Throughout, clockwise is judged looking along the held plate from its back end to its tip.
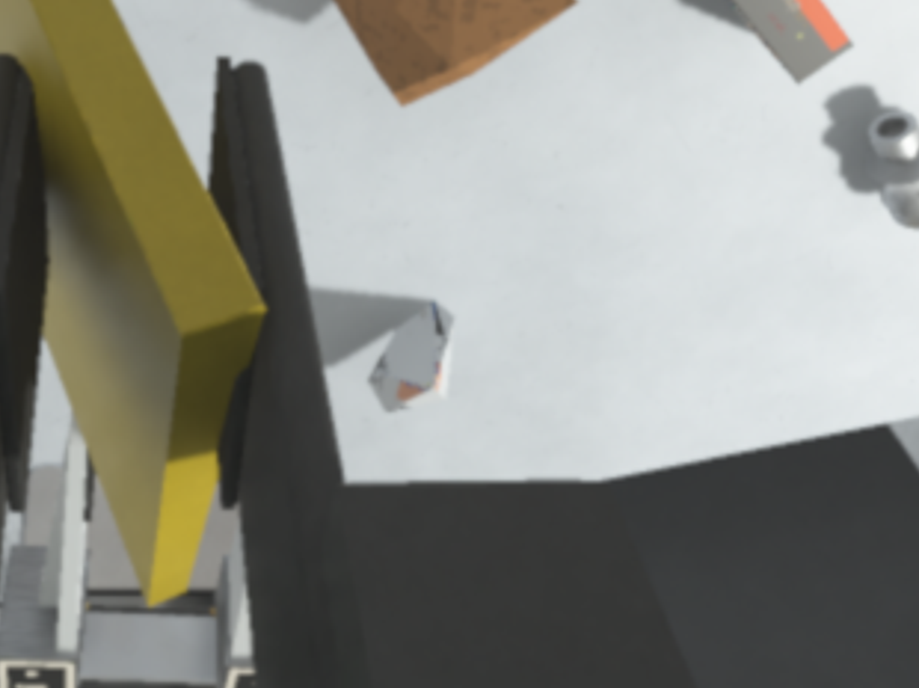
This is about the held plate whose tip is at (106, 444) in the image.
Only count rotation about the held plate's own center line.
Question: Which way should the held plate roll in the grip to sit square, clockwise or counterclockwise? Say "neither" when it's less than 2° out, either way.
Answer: clockwise
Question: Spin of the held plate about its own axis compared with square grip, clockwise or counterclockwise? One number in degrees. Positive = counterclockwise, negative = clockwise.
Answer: 21
